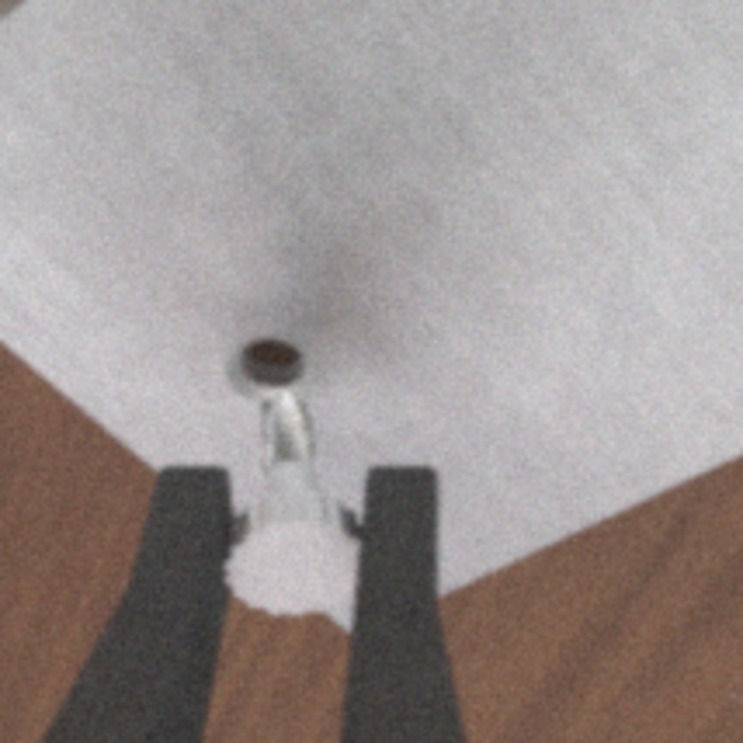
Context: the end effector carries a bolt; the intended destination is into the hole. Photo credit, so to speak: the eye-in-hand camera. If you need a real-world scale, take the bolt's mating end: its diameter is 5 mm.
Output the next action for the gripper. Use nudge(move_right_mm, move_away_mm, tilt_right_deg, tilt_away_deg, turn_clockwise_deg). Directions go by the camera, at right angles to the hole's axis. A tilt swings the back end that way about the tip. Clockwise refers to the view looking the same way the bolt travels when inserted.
nudge(-1.8, -2.3, -8, 0, 0)
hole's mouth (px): (271, 372)
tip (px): (286, 405)
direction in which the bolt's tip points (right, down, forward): [-0.13, -0.67, 0.73]
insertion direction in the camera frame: [0.00, -0.66, 0.75]
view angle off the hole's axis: 42°
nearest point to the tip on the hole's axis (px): (269, 384)
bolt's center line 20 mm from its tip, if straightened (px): (264, 568)
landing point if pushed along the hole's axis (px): (287, 392)
